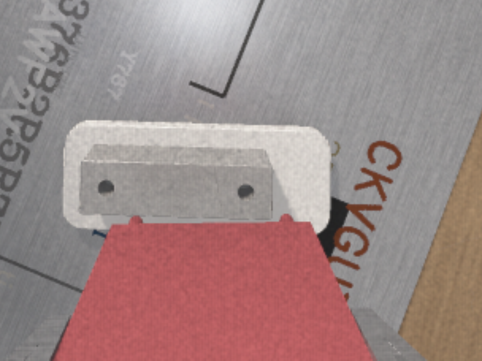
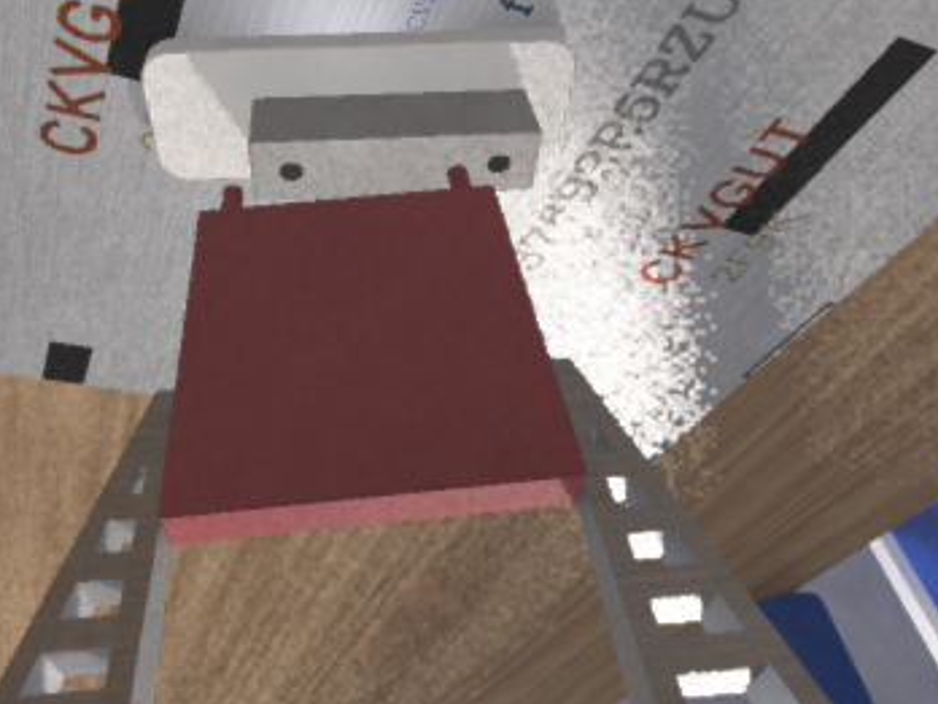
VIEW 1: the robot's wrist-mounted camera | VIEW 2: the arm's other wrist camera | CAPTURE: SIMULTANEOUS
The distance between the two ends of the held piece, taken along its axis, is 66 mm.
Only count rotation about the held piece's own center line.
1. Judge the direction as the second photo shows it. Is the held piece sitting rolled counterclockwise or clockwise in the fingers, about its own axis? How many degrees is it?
0°
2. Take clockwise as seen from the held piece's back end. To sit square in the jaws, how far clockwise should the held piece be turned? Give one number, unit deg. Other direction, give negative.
0
